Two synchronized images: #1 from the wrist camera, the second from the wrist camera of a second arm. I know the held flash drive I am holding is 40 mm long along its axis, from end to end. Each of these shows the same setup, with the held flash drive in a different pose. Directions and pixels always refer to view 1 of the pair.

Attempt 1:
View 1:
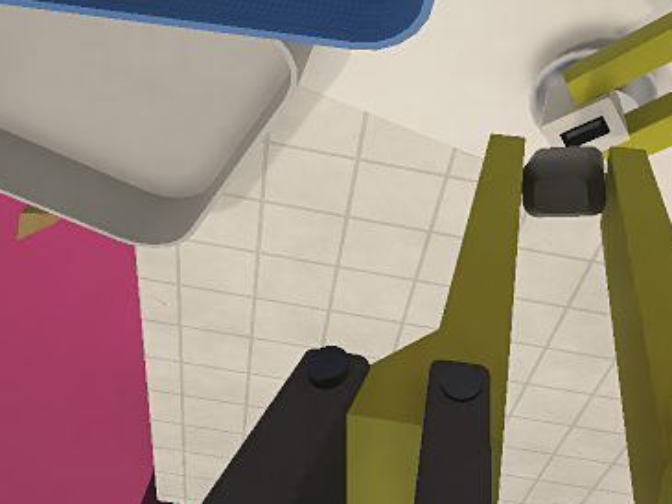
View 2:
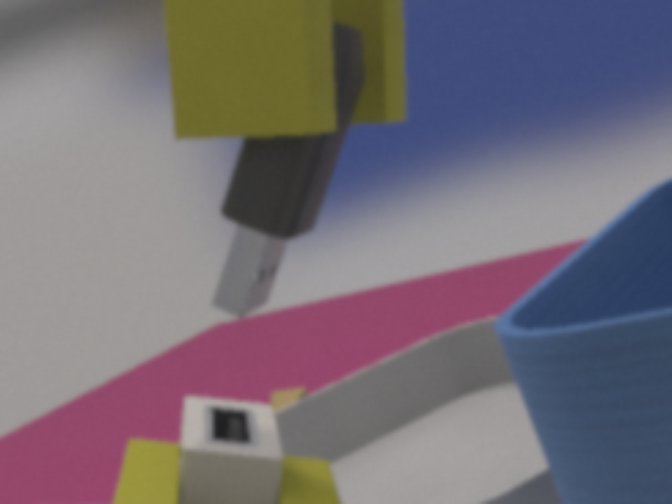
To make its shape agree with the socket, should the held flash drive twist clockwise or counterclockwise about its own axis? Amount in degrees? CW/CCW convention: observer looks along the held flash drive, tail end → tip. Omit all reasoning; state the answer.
counterclockwise, 21°
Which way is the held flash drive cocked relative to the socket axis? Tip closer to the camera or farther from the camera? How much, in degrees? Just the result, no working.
farther, 12°
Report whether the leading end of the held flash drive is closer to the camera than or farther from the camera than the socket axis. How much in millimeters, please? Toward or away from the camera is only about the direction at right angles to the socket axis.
farther, 2 mm

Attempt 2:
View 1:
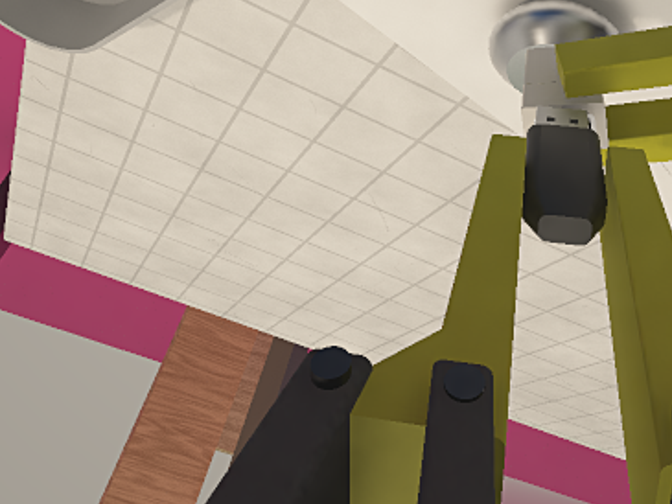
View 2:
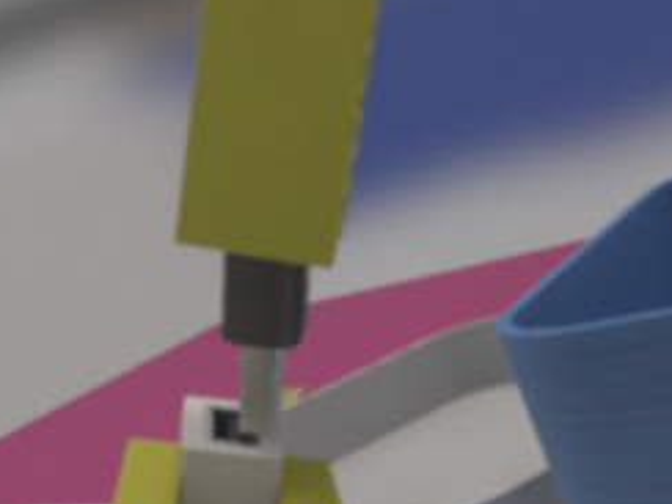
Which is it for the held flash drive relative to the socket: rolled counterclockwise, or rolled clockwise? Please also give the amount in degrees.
clockwise, 11°
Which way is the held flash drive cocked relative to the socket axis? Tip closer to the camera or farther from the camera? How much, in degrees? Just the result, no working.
closer, 3°
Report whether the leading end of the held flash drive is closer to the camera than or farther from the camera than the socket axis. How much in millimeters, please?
closer, 4 mm

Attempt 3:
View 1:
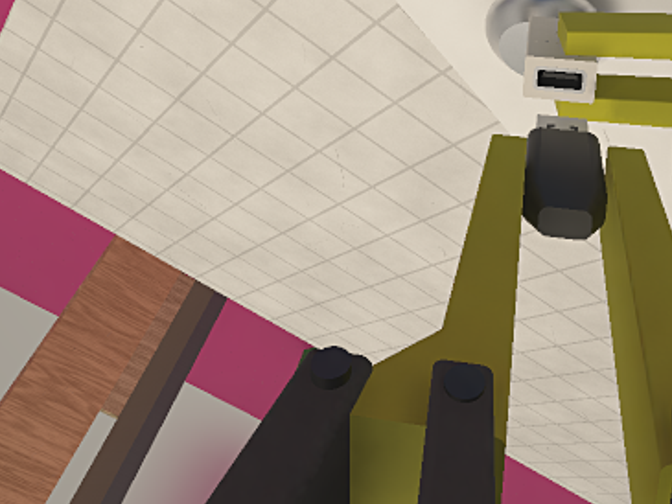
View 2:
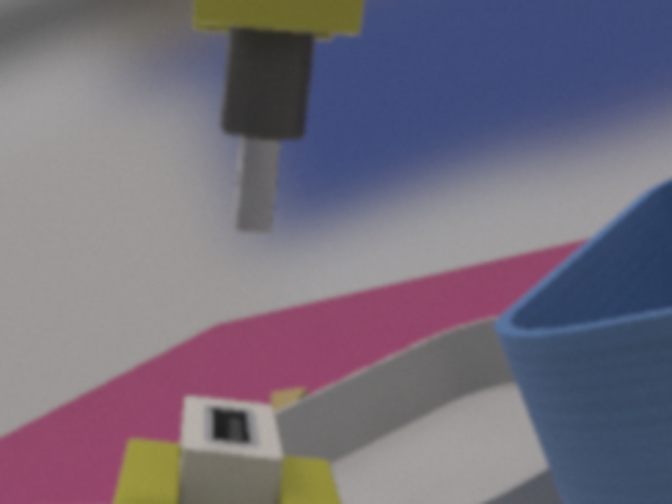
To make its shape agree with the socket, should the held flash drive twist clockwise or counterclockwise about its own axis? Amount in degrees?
0°
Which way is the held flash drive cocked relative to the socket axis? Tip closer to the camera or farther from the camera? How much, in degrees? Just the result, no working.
0°
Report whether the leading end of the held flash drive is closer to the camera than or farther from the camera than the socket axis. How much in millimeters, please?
0 mm

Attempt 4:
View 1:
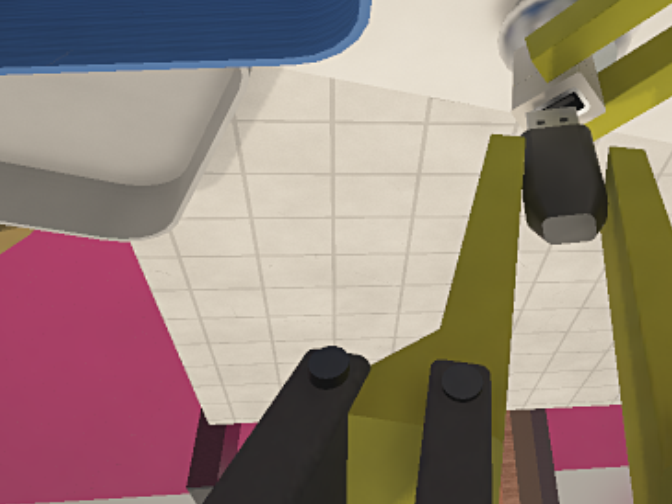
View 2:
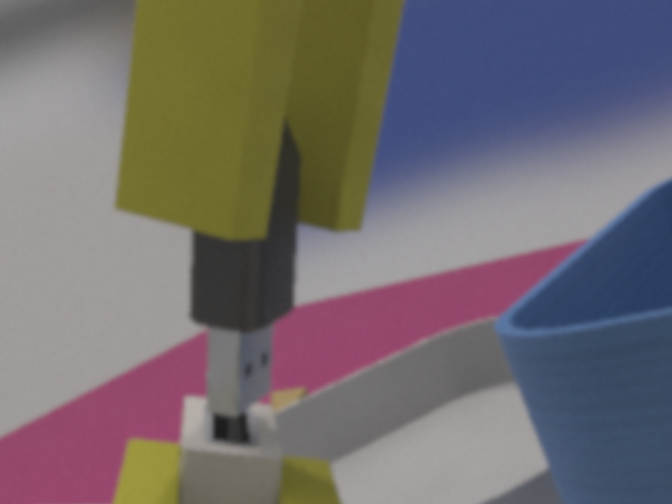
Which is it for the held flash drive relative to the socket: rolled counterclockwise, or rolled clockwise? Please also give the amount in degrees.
clockwise, 26°
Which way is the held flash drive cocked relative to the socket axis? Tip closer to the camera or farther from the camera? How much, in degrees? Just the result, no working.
closer, 3°

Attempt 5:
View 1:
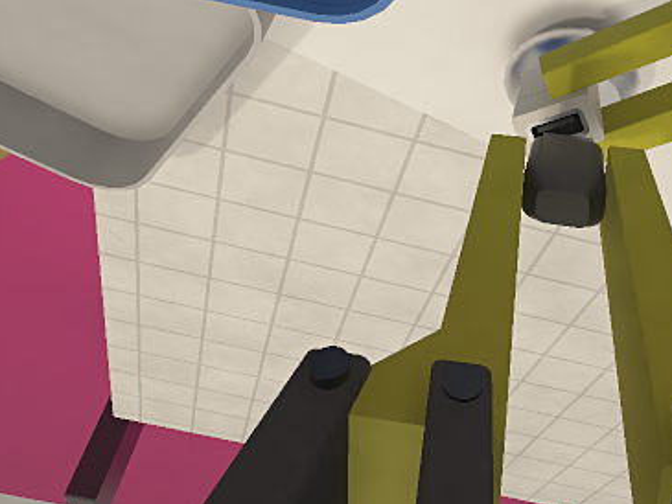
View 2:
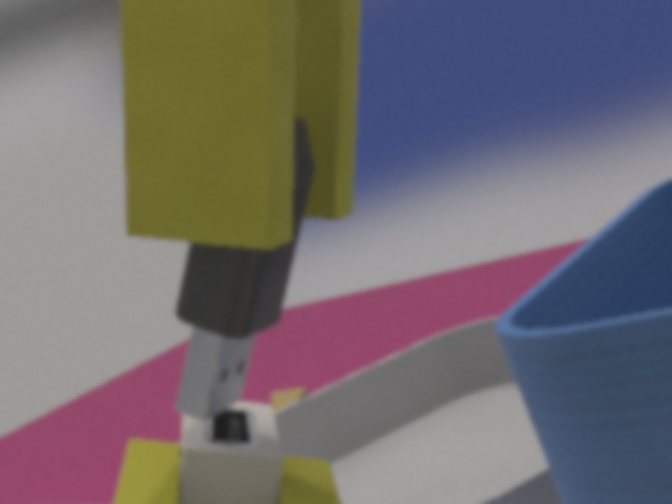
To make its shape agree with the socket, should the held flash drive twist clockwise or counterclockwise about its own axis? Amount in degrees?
counterclockwise, 25°
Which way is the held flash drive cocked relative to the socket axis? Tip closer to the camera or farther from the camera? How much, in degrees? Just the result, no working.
farther, 7°
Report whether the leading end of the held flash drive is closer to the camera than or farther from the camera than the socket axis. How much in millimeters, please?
farther, 2 mm
